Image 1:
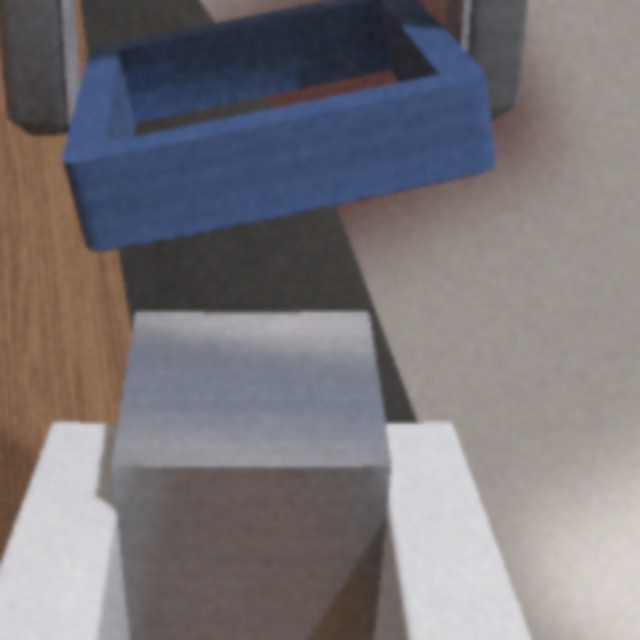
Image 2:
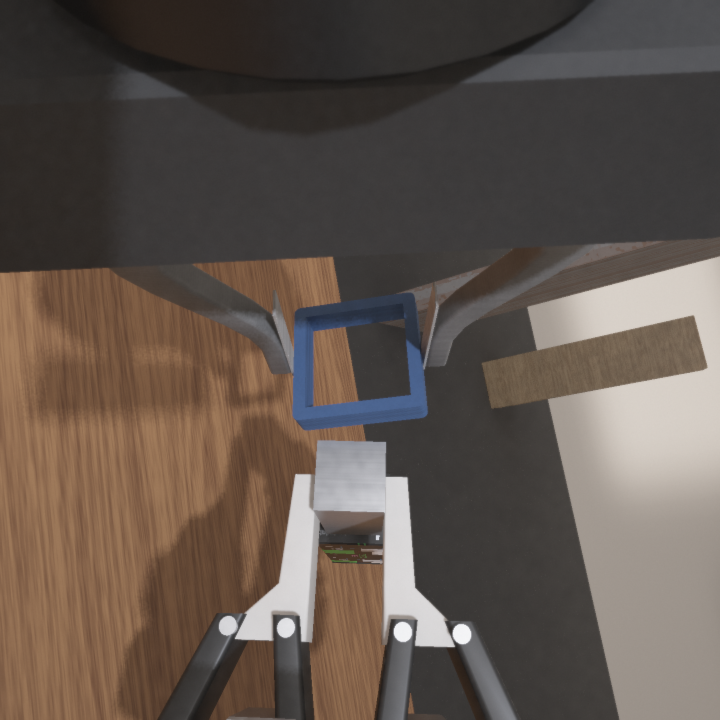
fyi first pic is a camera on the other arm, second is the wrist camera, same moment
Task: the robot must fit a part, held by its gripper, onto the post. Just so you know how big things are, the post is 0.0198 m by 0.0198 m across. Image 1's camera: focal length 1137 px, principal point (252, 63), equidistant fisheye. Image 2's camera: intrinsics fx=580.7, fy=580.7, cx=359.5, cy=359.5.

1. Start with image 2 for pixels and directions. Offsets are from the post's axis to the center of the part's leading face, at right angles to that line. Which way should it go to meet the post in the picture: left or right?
Left
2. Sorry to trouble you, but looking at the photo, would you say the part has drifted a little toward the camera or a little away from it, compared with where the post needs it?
away
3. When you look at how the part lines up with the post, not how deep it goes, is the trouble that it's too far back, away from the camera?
Yes
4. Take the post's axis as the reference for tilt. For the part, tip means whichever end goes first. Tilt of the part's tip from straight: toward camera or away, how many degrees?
Toward, 5°
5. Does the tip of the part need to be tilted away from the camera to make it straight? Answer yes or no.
yes
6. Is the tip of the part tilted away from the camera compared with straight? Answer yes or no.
no
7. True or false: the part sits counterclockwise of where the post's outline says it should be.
True.
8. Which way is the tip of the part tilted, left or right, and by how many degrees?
Right, 10 degrees
